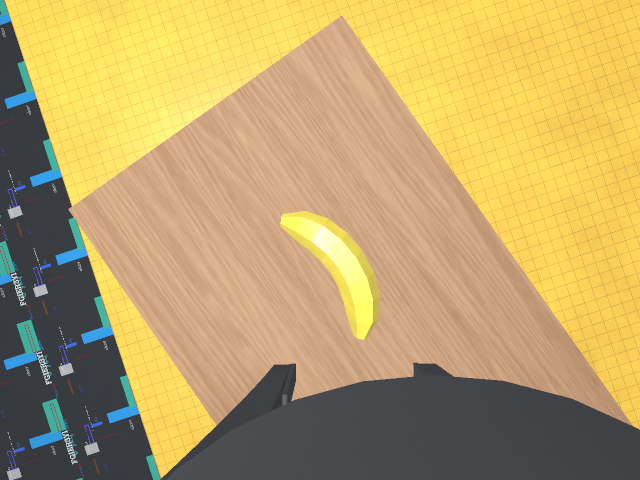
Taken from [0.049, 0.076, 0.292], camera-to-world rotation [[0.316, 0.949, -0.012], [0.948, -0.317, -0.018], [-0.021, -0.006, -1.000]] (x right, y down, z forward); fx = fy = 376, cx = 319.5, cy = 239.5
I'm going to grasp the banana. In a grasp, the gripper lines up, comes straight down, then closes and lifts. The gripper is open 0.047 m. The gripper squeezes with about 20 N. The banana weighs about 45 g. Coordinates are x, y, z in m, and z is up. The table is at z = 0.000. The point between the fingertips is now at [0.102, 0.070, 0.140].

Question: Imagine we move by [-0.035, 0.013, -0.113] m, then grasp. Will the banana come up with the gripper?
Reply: No.

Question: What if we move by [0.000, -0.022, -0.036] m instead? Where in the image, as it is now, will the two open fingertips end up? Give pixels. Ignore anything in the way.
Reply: [259, 361] and [353, 360]

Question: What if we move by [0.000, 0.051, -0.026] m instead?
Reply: [403, 319] and [504, 318]

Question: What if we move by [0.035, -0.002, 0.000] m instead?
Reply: [319, 457] and [437, 457]

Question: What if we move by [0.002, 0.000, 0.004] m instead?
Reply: [297, 381] and [417, 380]
